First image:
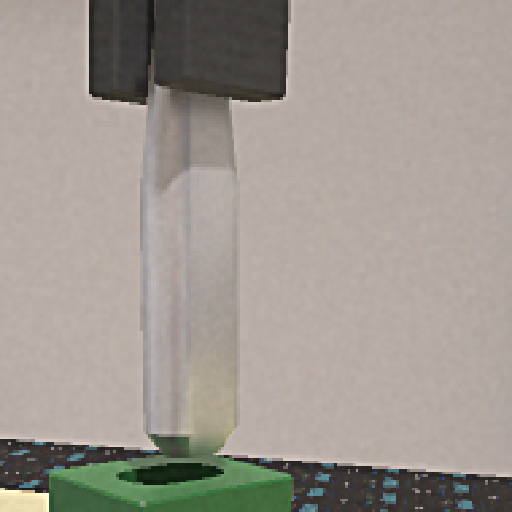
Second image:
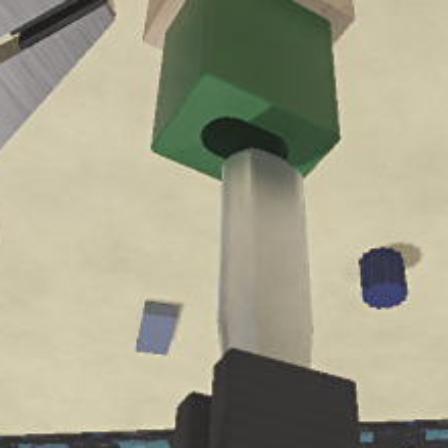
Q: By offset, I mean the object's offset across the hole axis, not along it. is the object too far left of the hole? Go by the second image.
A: no

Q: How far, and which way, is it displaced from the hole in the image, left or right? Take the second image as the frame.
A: 3.5 mm right

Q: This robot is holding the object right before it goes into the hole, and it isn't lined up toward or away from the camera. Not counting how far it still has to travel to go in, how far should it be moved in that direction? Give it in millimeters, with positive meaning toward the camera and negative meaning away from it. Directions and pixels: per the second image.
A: +2.1 mm

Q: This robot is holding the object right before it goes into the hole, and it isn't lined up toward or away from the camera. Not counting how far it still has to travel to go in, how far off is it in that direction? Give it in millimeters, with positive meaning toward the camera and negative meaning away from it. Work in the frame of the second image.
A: -2.1 mm

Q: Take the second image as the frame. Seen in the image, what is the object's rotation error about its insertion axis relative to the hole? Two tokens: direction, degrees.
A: anticlockwise 3

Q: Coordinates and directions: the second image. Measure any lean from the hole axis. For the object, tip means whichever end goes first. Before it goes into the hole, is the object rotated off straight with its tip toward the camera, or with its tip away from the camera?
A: It's rotated with its tip away from the camera.
